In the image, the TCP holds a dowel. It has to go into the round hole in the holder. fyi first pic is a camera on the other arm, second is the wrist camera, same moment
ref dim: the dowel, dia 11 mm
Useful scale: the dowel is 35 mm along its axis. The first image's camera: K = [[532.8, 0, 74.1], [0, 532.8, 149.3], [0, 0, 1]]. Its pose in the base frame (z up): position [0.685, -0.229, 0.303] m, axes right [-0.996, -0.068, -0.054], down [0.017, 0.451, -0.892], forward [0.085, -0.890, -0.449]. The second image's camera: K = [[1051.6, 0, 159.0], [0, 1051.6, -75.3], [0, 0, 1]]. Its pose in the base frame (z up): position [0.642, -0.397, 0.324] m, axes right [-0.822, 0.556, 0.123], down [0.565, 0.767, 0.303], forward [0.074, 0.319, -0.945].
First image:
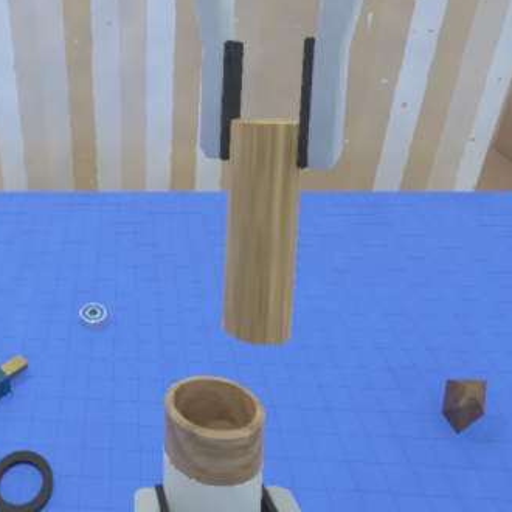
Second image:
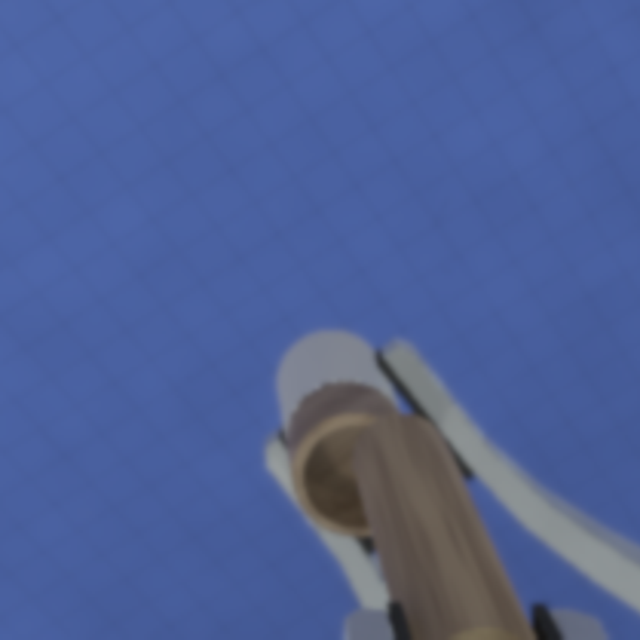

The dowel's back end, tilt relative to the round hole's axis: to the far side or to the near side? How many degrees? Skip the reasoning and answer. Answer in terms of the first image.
2° to the far side

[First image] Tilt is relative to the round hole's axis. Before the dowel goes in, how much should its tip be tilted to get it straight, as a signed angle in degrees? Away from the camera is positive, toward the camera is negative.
+2°

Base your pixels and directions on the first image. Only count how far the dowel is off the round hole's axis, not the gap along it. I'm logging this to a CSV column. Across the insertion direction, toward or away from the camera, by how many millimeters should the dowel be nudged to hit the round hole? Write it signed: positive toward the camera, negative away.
7

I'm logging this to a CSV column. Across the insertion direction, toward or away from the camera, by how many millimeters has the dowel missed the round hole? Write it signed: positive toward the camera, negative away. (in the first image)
-7
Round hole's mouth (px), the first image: (213, 403)
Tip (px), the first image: (255, 329)
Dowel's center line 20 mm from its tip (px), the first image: (261, 214)
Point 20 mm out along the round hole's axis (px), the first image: (217, 288)
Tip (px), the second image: (401, 460)
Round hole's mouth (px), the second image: (356, 477)
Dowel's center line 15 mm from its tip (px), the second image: (430, 540)
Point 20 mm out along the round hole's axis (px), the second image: (386, 588)
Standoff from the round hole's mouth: 0.011 m
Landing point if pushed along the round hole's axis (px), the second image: (384, 412)
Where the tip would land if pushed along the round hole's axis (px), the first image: (253, 386)
